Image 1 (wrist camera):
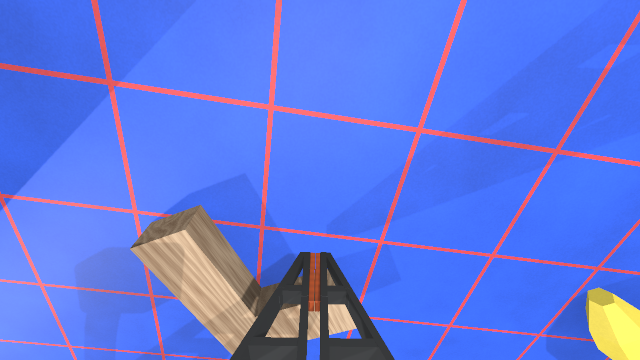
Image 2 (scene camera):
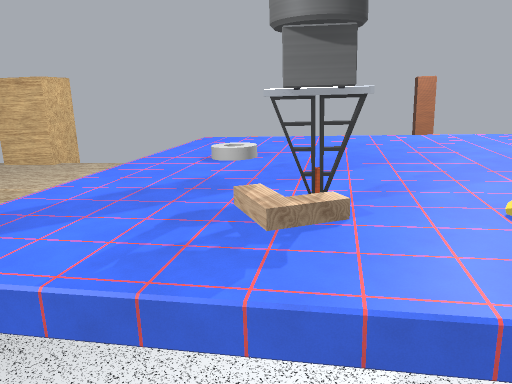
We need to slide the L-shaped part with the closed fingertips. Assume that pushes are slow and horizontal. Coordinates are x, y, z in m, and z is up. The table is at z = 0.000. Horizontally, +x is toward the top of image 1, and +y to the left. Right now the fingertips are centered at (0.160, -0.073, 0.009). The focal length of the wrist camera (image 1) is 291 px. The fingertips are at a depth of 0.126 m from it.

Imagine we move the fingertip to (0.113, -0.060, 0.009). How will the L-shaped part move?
It slides, and turns clockwise by about 35° (seen from above).

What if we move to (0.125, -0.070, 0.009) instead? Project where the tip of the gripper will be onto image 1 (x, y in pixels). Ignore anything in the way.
(308, 309)
